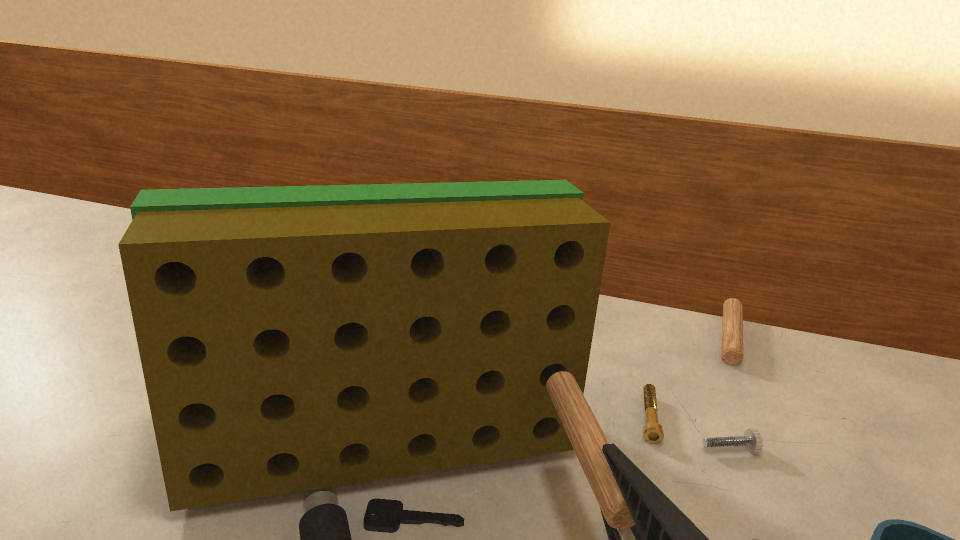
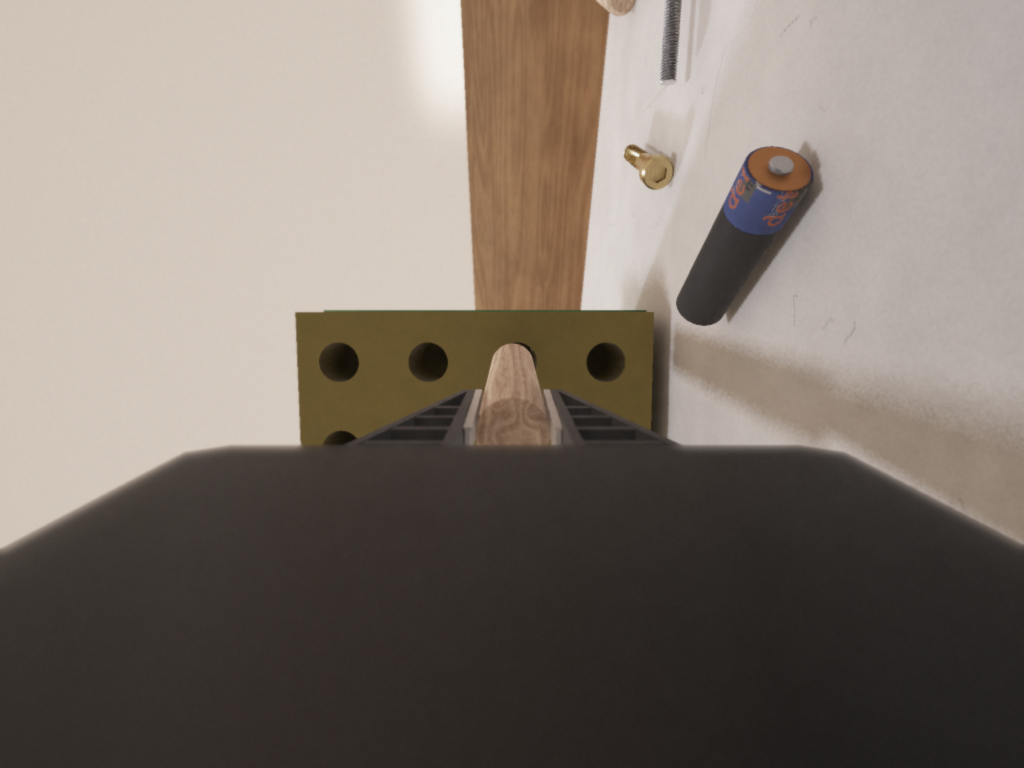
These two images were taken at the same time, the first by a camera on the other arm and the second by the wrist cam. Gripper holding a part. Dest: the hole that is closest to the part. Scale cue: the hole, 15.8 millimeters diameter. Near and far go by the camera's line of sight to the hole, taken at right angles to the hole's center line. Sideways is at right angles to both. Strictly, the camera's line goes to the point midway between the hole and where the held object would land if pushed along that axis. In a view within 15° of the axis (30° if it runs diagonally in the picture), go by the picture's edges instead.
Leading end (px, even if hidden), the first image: (559, 381)
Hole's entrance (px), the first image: (553, 376)
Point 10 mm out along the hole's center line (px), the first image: (560, 386)
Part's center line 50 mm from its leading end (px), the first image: (590, 445)
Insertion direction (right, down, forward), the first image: [-0.27, -0.42, 0.87]
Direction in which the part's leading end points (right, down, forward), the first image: [-0.17, -0.42, 0.89]
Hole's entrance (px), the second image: (517, 362)
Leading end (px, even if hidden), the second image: (512, 363)
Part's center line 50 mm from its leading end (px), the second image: (512, 391)
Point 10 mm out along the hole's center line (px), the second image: (517, 363)
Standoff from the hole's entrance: 8.0 mm
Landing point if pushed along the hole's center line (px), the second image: (512, 362)
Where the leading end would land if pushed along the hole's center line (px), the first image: (553, 373)

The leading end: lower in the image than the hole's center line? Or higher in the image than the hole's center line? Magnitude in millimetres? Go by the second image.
Higher, 0.1 mm

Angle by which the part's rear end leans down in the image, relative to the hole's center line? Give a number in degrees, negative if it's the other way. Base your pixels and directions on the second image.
+6.1

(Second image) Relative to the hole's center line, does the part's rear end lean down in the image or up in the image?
Down

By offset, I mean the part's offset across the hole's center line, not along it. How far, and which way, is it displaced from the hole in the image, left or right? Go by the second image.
1.9 mm left

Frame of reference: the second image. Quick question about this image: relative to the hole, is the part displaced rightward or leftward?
It's displaced leftward.

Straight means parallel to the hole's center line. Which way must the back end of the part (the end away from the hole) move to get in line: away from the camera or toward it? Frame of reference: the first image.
Away from the camera

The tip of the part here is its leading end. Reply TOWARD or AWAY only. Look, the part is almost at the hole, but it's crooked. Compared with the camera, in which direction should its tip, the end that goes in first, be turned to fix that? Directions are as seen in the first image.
TOWARD
